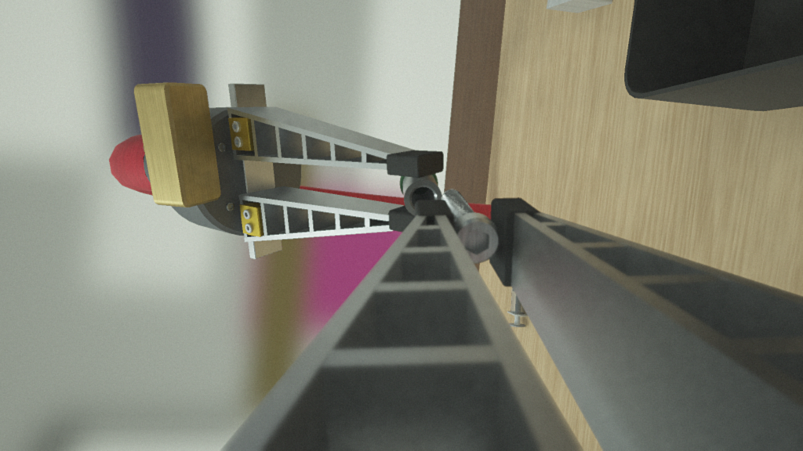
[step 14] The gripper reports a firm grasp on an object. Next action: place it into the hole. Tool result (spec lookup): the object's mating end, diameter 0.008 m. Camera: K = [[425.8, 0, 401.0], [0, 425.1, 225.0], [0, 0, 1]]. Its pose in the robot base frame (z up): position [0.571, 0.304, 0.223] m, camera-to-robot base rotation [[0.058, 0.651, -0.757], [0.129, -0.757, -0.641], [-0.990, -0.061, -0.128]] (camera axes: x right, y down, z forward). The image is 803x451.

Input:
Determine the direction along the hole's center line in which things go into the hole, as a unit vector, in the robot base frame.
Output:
[-0.90, -0.42, -0.10]
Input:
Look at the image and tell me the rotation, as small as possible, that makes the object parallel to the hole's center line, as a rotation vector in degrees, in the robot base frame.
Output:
[0, 0, 0]
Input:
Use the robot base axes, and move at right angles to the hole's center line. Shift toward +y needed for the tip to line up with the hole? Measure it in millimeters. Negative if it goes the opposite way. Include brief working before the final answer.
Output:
Move to the right ≈ -10.1 mm, along [0.05, 0.13, -0.99]
Move toward the bottom of the picture ≈ 2.1 mm, along [0.43, -0.90, -0.09]
y: -10.1 × 0.13 + 2.1 × -0.9 = -3.2 mm
=> -3.2
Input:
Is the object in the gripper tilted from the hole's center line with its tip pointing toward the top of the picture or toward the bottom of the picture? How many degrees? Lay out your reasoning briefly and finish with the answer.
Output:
Tip at (451, 199)
50 mm back along its center line: (474, 238)
If it were straight, that would be at (474, 238)
The difference has a component of 0.0 px toward the top of the picture
At about 3.64 px/mm, that's 0.0 / 3.64 = 0.0 mm
Its tail end leans asin(0.0 / 50) = 0° that way
=> 0°
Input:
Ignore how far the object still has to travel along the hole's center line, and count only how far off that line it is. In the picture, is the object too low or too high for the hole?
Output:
It's too high in the picture.
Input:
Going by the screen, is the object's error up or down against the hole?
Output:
The error is up on the screen.
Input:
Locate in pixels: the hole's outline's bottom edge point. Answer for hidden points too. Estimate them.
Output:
(423, 210)
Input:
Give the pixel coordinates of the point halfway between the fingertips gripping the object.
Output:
(468, 232)
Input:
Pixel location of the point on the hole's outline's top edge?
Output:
(423, 187)
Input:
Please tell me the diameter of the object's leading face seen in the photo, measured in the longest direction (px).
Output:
21
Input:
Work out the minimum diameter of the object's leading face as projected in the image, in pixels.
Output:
20
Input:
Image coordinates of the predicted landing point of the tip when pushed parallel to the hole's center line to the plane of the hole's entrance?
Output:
(448, 193)
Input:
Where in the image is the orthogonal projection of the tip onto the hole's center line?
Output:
(424, 204)
